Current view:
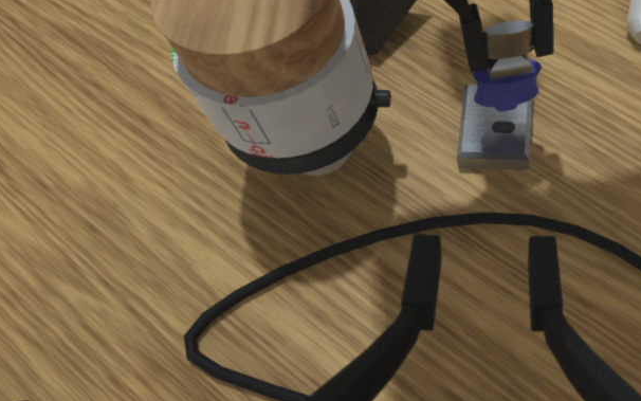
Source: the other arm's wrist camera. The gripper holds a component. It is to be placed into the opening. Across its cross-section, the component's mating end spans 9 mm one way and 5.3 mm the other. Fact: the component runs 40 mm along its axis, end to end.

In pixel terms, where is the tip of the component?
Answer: (506, 105)
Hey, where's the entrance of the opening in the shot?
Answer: (503, 127)
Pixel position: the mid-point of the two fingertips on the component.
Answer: (510, 55)
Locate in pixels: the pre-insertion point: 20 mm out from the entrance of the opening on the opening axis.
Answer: (501, 94)
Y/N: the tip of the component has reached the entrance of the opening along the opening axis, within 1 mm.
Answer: No
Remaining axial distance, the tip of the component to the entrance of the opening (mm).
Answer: 11 mm
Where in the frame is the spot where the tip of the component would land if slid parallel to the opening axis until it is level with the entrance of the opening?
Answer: (506, 122)
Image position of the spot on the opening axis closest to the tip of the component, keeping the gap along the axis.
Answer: (502, 109)
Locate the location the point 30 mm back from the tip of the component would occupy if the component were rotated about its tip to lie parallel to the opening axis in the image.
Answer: (503, 49)
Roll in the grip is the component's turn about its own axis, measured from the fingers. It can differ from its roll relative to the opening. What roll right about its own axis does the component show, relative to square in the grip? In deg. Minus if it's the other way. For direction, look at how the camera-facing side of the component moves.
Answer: 0.0
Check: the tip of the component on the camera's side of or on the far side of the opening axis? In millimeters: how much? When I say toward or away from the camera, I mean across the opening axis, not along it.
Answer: Far side, 2 mm
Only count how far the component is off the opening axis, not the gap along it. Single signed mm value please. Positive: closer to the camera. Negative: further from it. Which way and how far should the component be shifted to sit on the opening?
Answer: 2
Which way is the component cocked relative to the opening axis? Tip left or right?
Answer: Left
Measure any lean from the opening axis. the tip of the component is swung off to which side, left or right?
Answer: left
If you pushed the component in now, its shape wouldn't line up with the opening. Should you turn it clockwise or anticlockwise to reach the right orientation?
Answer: Turn it clockwise.
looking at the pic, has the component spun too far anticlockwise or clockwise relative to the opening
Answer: anticlockwise
